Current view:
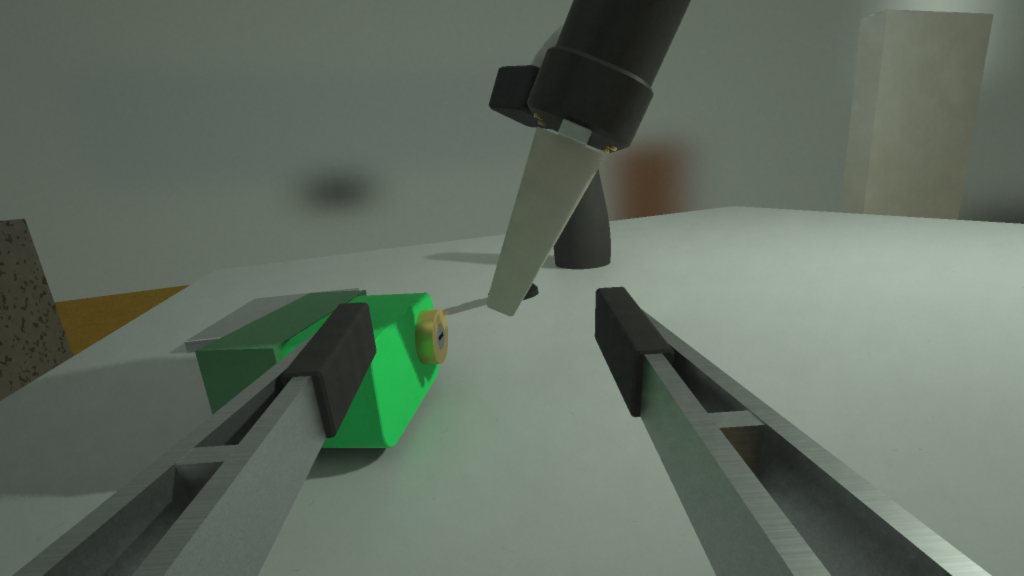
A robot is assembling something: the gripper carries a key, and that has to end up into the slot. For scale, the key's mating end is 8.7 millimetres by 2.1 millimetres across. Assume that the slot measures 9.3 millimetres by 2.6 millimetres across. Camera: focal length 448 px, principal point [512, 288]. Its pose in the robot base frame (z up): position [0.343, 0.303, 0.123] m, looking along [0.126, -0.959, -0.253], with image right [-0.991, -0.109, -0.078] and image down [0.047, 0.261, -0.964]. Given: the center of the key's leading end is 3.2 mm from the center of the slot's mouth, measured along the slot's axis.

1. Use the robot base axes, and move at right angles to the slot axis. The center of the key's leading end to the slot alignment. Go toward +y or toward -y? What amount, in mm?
-y, 1.5 mm
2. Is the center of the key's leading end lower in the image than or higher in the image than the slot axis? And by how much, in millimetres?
higher, 13.0 mm
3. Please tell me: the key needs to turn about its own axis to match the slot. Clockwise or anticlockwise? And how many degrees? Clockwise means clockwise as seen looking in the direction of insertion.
Can't tell exactly from this view: probably between 18° clockwise and 12° anticlockwise. A closer look or another angle would help.
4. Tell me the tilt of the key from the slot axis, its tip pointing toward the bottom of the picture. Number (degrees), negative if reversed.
14
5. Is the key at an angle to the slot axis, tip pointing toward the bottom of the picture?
yes
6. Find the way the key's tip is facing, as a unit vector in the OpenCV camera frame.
[-0.95, 0.26, -0.15]
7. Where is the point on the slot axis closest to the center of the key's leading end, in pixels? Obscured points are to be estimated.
[446, 336]
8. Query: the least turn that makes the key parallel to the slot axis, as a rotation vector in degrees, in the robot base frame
[0, -8, -19]
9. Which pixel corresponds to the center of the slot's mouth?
[440, 336]
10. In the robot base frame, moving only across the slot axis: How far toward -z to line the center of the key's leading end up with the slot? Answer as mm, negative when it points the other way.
14.3
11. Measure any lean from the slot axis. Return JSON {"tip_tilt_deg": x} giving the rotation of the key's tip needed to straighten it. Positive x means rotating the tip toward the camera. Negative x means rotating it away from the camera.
{"tip_tilt_deg": -15}
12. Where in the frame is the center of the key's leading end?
[442, 312]
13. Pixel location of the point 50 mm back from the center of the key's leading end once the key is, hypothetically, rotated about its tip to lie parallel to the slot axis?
[533, 309]
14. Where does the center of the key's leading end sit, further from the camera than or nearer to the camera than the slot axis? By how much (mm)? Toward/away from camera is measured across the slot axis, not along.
nearer, 6.1 mm
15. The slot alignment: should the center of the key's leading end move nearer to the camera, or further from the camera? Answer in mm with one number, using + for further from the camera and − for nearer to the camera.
6.1
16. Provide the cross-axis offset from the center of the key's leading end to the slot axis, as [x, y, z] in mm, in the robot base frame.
[0.0, -1.5, -14.3]
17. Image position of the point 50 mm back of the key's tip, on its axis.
[528, 288]
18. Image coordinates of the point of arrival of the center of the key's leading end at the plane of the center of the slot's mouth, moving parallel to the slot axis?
[437, 313]
